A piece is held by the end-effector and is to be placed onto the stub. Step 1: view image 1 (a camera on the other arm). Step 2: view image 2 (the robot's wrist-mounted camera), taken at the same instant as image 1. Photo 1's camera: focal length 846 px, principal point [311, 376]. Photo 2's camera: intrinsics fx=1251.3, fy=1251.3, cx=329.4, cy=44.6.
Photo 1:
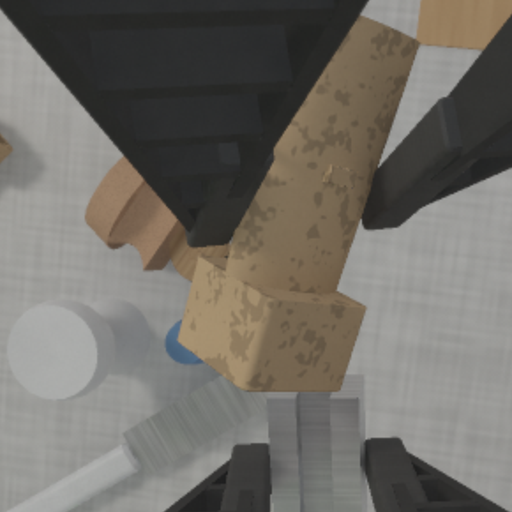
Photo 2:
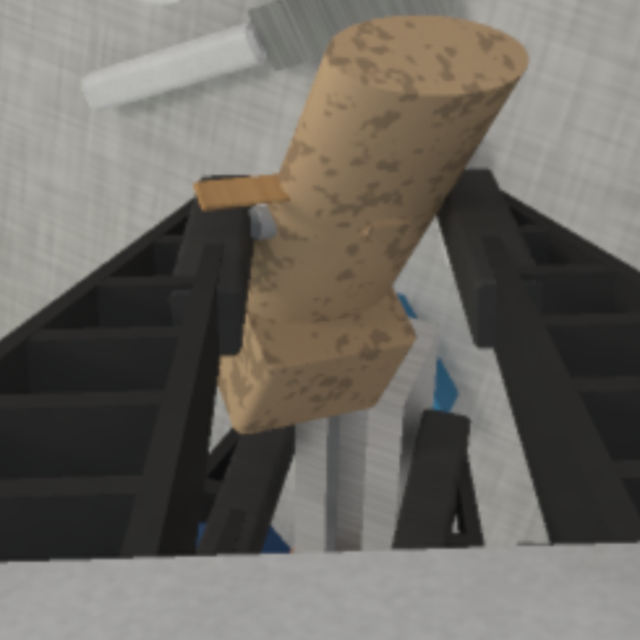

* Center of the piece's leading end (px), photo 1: [258, 366]
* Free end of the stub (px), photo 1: [317, 385]
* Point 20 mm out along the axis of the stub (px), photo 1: [313, 284]
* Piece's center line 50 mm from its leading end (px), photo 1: [339, 86]
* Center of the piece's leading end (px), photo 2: [281, 352]
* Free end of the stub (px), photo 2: [368, 348]
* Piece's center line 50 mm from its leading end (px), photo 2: [400, 116]
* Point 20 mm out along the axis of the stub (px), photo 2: [373, 249]
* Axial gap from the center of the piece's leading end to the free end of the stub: 7 mm
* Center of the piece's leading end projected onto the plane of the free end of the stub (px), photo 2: [282, 386]
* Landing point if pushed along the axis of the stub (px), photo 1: [260, 403]

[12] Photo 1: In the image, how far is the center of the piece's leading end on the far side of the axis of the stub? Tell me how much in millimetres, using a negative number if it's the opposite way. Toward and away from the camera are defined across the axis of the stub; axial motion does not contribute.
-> -11

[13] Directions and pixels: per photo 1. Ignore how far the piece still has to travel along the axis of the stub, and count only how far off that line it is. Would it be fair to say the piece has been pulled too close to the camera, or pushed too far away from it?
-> pulled

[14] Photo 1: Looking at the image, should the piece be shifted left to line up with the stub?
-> No

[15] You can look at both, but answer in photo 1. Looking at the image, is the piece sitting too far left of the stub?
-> Yes

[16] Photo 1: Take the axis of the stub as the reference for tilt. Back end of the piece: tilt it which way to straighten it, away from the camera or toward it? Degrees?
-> Away from the camera, 4°

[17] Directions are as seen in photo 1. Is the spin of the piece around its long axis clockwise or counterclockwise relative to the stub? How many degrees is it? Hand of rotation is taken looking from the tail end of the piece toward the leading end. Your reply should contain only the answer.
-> Counterclockwise, 47 deg

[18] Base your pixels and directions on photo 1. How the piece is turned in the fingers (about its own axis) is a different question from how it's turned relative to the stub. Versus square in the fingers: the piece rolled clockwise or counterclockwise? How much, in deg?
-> Counterclockwise, 22 deg

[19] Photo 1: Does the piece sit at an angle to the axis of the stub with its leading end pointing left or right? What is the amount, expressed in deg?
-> Left, 18 deg

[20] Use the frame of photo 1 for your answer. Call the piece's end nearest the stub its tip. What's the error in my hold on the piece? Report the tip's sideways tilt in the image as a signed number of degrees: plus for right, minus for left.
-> -18°

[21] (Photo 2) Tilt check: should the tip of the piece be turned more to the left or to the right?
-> right

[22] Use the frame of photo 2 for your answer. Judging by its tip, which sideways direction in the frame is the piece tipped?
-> Left
